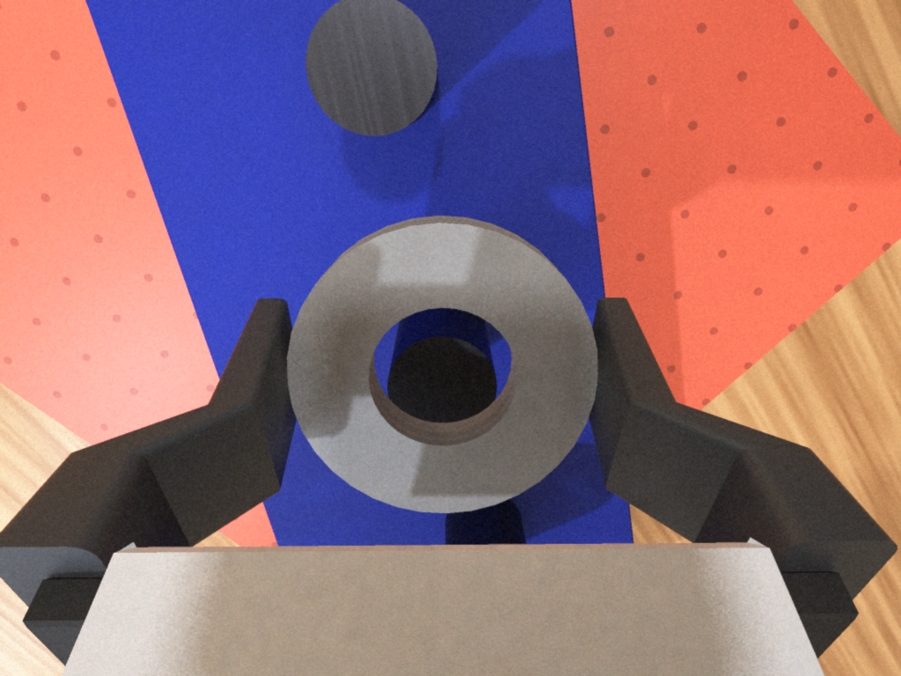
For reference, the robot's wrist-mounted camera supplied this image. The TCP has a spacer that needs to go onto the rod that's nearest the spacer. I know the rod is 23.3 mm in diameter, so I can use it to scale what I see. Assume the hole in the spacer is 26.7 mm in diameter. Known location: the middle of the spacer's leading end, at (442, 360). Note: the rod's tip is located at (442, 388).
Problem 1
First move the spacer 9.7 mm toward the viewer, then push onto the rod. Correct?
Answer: No. That move goes the wrong way. Shift the spacer 9.7 mm away from the viewer. Then slide it straight on.

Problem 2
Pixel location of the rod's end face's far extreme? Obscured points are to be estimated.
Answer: (442, 436)

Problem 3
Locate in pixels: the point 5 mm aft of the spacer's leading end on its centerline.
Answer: (443, 370)

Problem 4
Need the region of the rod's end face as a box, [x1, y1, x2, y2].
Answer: [387, 336, 496, 436]

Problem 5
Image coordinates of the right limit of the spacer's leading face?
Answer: (585, 360)

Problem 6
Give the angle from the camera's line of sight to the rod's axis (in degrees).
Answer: 24.6 degrees

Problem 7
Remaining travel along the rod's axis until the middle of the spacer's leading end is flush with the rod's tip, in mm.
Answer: 8.3 mm

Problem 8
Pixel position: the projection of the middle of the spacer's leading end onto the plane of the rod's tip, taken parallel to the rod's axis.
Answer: (442, 345)
